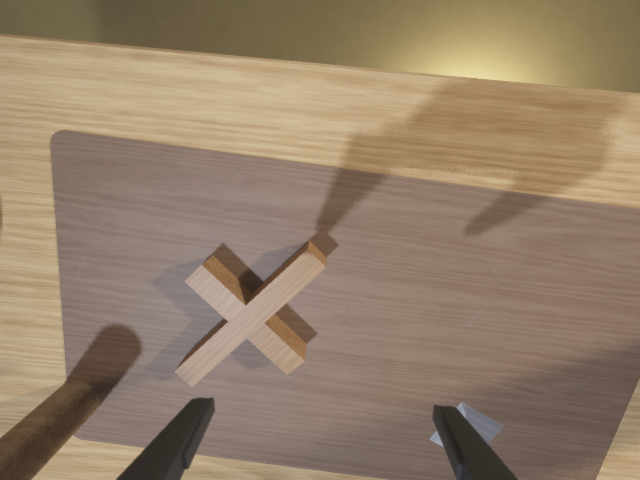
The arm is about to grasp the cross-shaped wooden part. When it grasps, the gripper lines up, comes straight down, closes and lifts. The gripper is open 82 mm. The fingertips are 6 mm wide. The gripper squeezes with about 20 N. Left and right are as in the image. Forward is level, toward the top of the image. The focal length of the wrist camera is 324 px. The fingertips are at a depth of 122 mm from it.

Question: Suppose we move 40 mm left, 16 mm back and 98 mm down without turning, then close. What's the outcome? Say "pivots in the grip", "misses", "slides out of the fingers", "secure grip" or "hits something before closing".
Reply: secure grip
